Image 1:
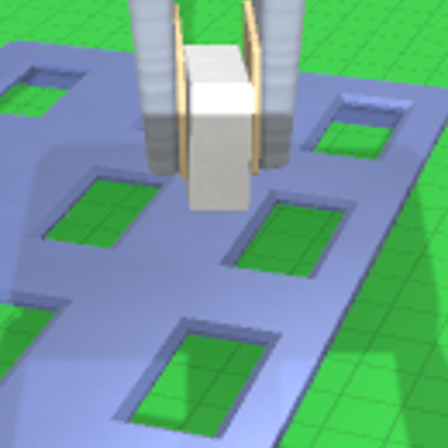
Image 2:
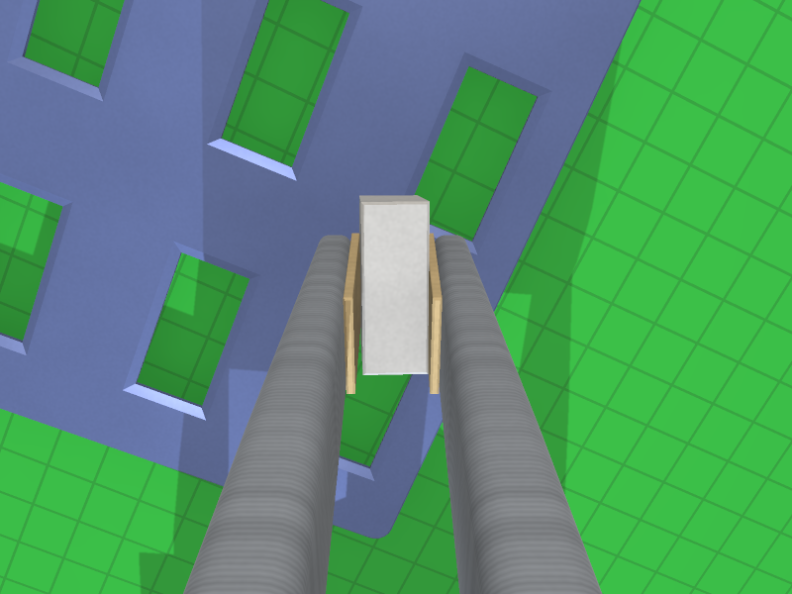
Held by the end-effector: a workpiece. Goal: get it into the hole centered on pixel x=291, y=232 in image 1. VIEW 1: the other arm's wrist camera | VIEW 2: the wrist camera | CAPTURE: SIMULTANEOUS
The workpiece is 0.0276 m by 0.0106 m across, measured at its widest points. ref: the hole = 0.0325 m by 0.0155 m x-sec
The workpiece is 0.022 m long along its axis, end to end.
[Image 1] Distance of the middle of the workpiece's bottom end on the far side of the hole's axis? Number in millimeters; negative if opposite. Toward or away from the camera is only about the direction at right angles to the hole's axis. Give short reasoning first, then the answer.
Leading end at [212, 186], hole at [291, 232]
Gap along the axis ≈ 19.4 mm
Pushed straight in, it lands at [213, 279]
Its miss has a component of 48.4 px towards the camera
Scale that way ≈ 2.33 px/mm
Offset = 48.4 / 2.33 = 20.8 mm
=> -20.8
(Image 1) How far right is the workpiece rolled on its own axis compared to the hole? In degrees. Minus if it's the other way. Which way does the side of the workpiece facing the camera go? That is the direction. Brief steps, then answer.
Across its leading end, its midline runs from [186, 186] to [239, 185]
Matched to the hole, that would run from [188, 182] to [238, 189]
So it's rolled about 23° right
=> 23
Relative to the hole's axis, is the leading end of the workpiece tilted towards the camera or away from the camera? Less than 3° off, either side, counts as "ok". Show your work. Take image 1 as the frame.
Leading end at [212, 186]
20 mm back along its center line: [215, 77]
If it were straight, that would be at [212, 80]
The difference has a component of 3.8 px away from the camera
At about 2.07 px/mm, that's 3.8 / 2.07 = 1.8 mm
Its tail end leans asin(1.8 / 20) = 5° that way, so its leading end points towards the camera
=> Towards
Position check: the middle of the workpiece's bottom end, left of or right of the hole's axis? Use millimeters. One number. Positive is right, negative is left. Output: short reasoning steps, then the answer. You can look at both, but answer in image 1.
Leading end at [212, 186], hole at [291, 232]
Gap along the axis ≈ 19.4 mm
Pushed straight in, it lands at [213, 279]
Its miss has a component of 77.4 px left
Scale that way ≈ 5.04 px/mm
Offset = 77.4 / 5.04 = 15.4 mm
=> -15.4
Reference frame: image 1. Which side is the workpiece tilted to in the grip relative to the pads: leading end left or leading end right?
Left
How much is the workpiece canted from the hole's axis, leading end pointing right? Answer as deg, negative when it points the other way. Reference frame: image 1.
-1
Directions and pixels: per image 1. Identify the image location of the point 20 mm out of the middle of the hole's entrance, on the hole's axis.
[294, 138]
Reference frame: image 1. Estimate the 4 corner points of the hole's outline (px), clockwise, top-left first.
[277, 194], [347, 204], [307, 273], [231, 262]
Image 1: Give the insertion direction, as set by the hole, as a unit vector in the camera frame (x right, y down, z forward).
[0.01, 0.80, 0.60]
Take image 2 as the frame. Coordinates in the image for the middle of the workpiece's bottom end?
[388, 269]
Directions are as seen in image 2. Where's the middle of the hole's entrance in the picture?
[471, 157]
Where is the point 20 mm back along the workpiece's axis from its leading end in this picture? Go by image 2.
[394, 287]
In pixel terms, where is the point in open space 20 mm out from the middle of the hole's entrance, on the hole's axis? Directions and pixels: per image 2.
[485, 166]
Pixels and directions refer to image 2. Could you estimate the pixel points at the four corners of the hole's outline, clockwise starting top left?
[469, 65], [539, 96], [473, 243], [406, 215]
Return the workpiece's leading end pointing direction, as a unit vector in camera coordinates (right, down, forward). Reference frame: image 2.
[-0.06, -0.18, 0.98]
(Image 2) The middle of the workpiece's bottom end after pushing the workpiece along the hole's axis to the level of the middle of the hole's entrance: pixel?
[386, 248]
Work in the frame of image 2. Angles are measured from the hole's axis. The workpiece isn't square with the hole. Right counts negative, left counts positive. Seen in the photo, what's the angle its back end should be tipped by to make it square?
2°
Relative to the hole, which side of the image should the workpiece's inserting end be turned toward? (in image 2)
Right
